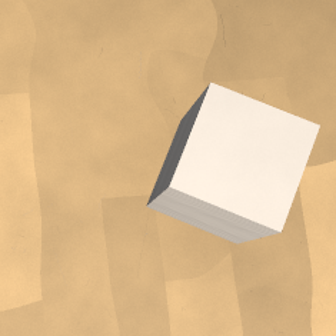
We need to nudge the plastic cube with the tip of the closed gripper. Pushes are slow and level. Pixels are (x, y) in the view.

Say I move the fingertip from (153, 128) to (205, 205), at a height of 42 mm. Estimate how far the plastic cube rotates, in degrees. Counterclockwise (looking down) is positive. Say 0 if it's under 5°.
33

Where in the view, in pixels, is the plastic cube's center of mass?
(225, 169)

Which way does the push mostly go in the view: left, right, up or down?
down
